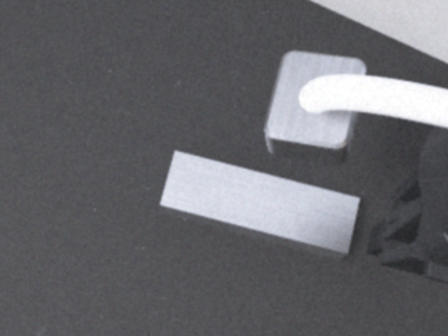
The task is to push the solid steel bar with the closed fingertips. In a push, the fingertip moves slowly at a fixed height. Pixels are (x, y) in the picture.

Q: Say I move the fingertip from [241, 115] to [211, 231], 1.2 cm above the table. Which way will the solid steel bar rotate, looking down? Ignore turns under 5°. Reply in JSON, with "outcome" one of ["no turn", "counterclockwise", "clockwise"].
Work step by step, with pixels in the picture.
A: In the picture, it goes mostly down.
The center of mass is at [257, 205].
The push's line passes left of the center of mass.
Pushing down, left of the center of mass, turns it counterclockwise.
Answer: {"outcome": "counterclockwise"}
